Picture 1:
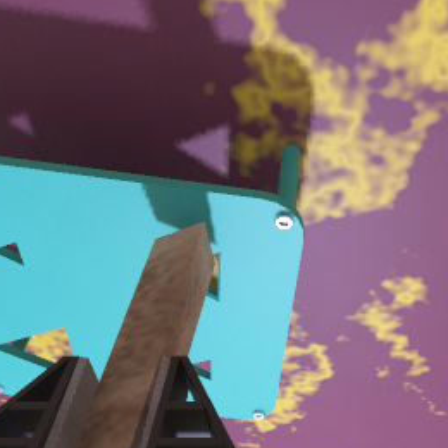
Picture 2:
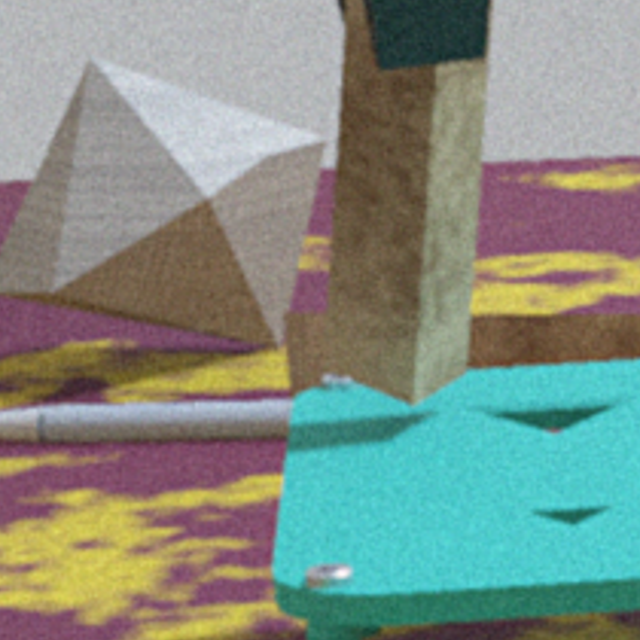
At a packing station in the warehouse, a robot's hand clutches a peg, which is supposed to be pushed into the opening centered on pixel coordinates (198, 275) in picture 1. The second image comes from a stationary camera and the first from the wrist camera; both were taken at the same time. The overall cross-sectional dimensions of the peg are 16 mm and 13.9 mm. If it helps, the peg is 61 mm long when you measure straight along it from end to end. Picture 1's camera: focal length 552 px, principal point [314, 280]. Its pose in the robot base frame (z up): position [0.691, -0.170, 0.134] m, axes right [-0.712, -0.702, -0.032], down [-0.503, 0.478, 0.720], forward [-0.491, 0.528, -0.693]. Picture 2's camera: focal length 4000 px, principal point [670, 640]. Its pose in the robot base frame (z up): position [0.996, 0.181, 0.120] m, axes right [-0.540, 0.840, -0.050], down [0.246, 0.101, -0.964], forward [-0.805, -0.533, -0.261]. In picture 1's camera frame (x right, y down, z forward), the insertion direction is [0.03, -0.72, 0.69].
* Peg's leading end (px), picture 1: [191, 242]
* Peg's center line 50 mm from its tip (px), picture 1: [125, 438]
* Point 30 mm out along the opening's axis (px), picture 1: [176, 366]
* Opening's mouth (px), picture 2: [551, 412]
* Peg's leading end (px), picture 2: [400, 383]
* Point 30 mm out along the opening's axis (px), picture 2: [535, 141]
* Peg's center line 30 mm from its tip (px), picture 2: [419, 114]
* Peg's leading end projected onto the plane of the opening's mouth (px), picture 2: [403, 422]
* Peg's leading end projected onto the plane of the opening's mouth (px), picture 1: [195, 230]
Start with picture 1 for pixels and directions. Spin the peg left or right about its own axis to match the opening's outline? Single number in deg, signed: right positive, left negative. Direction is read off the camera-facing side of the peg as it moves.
8.1
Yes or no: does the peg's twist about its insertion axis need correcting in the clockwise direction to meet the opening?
Yes
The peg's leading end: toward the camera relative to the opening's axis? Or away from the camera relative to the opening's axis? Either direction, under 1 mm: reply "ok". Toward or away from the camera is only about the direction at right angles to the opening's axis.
Toward
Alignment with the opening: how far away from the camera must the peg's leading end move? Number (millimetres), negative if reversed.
16
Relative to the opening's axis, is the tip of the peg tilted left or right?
Right
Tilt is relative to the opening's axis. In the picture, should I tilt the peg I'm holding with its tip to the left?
Yes
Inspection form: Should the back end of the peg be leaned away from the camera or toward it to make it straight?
The back end should be leaned 8.3° toward the camera.
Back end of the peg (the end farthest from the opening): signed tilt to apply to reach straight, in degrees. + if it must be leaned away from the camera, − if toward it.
-8.3°
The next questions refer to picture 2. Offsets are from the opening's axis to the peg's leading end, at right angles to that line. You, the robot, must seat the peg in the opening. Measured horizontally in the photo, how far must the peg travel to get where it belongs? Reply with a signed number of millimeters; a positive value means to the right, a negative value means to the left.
+16 mm
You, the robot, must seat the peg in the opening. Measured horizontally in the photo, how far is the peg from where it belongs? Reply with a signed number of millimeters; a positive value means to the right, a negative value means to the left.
-16 mm
